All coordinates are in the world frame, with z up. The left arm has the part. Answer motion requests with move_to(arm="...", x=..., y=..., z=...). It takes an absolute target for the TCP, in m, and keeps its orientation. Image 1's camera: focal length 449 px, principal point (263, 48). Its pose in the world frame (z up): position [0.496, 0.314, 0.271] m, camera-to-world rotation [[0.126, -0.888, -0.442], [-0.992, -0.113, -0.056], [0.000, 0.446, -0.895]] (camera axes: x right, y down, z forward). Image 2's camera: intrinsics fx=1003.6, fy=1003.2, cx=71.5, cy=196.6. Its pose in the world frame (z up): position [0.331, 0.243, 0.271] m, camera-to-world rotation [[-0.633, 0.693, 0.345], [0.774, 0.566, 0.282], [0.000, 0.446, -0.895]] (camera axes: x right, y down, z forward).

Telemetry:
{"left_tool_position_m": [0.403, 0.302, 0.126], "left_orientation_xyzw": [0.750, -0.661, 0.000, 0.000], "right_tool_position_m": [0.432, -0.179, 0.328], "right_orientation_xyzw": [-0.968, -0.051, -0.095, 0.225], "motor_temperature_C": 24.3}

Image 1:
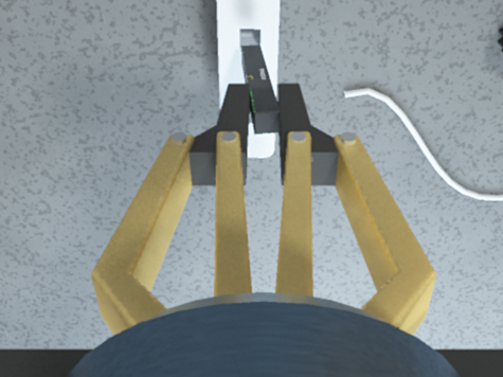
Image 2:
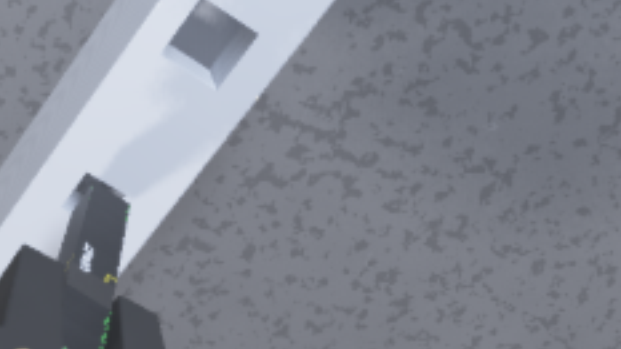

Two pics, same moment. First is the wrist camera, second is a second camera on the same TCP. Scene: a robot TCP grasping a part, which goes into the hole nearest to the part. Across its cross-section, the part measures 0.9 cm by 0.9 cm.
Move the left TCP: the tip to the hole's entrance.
move_to(arm="left", x=0.406, y=0.303, z=0.117)

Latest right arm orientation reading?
[-0.968, -0.051, -0.095, 0.225]

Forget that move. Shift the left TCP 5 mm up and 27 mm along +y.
move_to(arm="left", x=0.403, y=0.329, z=0.131)
